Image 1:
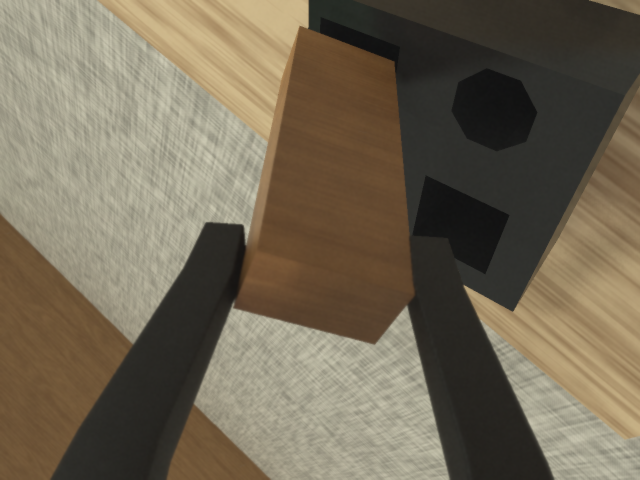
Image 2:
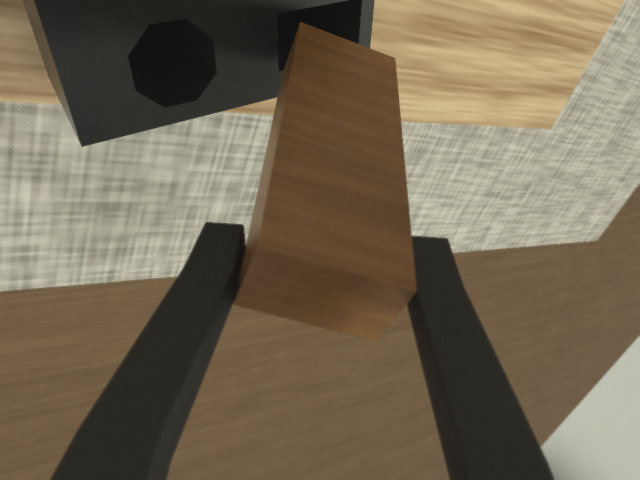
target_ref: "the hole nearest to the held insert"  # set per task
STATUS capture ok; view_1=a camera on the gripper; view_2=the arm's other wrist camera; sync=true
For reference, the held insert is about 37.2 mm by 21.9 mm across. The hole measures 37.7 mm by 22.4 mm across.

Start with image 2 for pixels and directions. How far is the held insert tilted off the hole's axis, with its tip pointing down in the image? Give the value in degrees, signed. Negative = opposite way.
-23

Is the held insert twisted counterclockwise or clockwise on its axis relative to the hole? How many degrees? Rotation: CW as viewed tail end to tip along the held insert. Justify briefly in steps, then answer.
Across its tip, its midline runs from x=290, y=49 to x=382, y=83
Matched to the hole, that would run from x=288, y=63 to x=387, y=69
So it's rolled about 18° clockwise
So: 18° clockwise

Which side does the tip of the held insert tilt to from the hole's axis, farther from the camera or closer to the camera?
farther

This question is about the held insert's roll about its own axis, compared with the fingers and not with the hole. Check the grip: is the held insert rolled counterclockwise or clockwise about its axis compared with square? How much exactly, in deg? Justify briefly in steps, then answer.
Across its tip, its midline runs from x=290, y=49 to x=382, y=83
Square in the fingers, that would run from x=288, y=63 to x=387, y=69
So it's rolled about 18° clockwise
So: 18° clockwise

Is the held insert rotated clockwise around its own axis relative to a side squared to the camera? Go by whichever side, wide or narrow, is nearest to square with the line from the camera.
yes
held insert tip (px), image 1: x=336, y=69
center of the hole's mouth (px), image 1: x=356, y=57
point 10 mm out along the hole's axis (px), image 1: x=342, y=67
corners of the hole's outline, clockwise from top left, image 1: x=320, y=16, x=400, y=46, x=392, y=98, x=319, y=67
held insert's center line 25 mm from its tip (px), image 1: x=334, y=105
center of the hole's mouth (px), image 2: x=320, y=34
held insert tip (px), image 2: x=337, y=66
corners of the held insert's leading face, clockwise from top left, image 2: x=300, y=21, x=395, y=58, x=371, y=106, x=282, y=74
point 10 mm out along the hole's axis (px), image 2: x=333, y=43
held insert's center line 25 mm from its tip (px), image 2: x=335, y=101
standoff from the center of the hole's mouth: 19.1 mm
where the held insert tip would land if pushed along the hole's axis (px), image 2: x=312, y=47
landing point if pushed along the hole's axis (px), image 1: x=365, y=50

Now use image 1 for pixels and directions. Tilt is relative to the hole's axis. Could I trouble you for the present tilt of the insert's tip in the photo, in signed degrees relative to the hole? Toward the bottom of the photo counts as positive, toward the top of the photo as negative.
-22°

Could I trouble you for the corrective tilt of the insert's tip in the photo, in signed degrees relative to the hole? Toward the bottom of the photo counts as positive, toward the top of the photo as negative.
+22°
